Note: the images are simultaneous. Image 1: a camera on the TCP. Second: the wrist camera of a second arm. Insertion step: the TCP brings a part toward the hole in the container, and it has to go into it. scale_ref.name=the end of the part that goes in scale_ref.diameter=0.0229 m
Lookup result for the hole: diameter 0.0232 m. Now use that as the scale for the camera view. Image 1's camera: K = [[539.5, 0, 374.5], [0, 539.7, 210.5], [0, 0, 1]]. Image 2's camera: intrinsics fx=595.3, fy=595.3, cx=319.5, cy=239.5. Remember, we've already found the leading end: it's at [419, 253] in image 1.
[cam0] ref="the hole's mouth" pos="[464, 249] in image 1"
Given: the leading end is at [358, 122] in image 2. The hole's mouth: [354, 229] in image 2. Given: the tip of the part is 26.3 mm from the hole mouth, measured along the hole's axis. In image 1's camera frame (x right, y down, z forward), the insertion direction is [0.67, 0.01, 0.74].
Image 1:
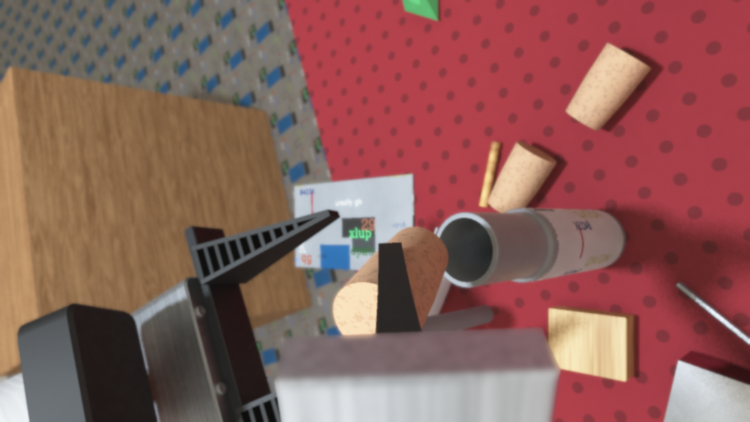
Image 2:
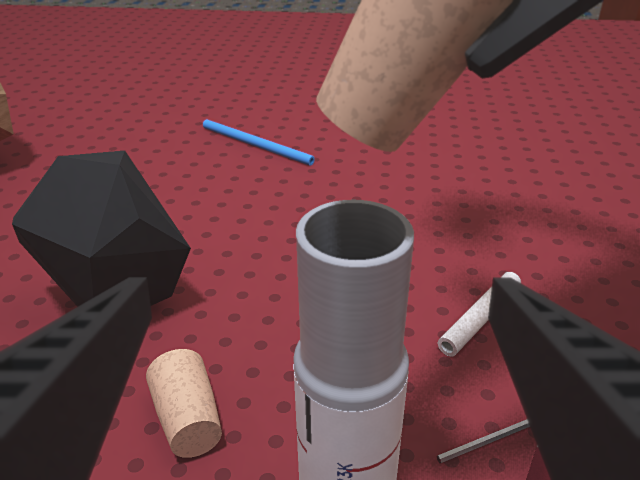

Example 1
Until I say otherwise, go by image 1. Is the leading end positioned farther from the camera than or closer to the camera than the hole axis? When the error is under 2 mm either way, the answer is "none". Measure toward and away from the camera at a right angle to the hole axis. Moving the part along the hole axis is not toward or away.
none
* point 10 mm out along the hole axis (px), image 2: [356, 191]
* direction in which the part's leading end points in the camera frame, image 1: [0.39, -0.42, 0.82]

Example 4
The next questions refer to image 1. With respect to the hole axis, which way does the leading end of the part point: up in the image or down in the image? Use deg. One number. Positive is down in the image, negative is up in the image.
-27

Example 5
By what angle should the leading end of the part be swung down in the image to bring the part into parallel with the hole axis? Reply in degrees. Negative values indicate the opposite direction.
+27
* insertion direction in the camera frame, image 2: [0.01, 0.82, 0.58]
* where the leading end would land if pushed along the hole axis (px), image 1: [464, 249]
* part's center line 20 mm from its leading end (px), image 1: [396, 286]
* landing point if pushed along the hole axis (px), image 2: [354, 229]

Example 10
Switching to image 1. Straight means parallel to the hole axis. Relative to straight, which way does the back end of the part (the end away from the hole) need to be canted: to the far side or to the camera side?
Far side

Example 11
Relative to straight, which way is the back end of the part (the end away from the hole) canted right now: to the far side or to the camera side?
Camera side
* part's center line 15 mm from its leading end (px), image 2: [399, 57]

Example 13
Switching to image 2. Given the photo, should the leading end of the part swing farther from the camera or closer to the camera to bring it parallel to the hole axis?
farther

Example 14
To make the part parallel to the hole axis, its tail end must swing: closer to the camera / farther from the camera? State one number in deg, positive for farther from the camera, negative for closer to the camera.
-4
